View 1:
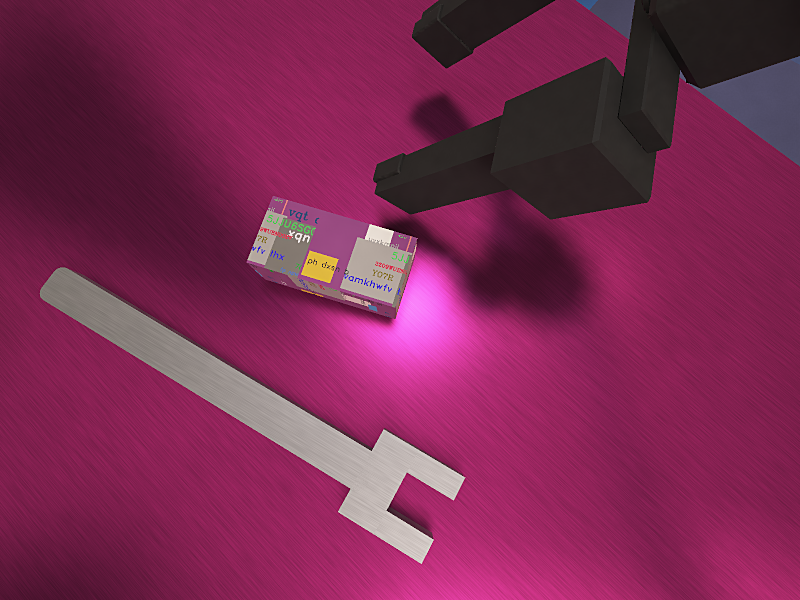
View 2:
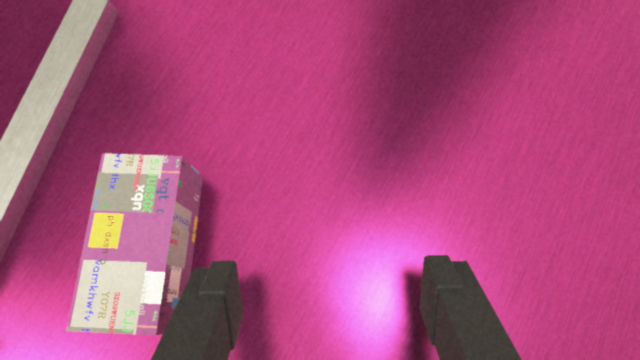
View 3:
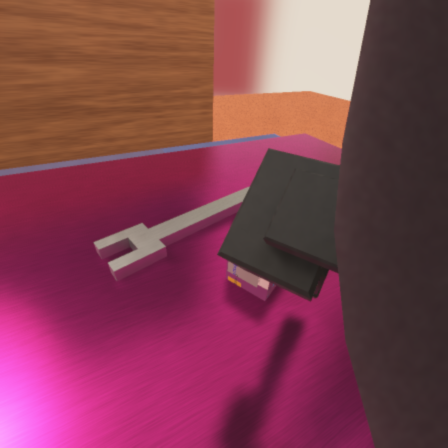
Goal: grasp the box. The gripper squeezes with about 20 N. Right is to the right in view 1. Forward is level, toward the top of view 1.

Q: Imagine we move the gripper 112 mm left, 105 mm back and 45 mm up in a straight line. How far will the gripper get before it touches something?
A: About 15 mm
